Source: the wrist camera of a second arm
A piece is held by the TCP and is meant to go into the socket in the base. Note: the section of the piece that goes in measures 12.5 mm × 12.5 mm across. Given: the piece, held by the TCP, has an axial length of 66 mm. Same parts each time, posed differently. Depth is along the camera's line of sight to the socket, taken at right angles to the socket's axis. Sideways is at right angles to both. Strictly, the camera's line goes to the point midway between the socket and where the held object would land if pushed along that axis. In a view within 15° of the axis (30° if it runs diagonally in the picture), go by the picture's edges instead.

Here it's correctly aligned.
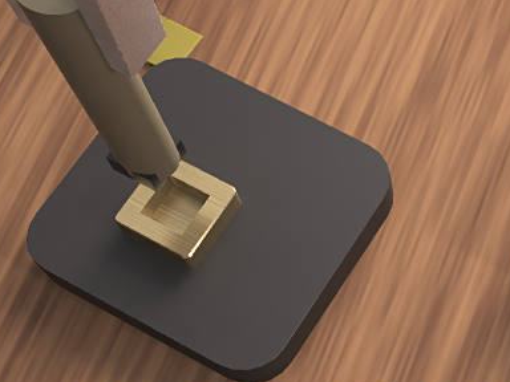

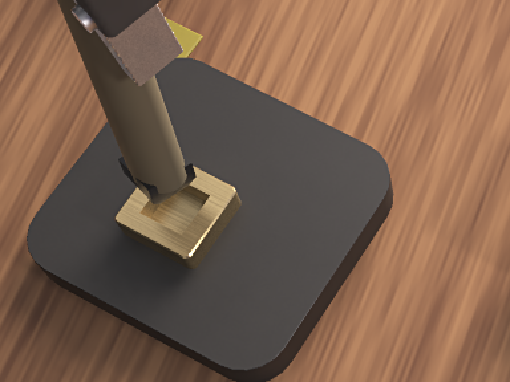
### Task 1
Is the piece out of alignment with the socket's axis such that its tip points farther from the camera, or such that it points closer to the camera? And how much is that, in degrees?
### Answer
6 degrees closer
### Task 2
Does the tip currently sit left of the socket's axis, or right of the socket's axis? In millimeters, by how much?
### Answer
0.0 mm
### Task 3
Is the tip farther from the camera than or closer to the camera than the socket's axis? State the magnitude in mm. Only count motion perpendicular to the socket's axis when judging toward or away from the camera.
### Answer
0.1 mm farther
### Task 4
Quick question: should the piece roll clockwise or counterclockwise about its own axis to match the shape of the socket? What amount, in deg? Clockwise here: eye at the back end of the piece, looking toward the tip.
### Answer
18 degrees counterclockwise
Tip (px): (163, 183)
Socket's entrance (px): (175, 204)
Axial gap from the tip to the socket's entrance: 10.2 mm
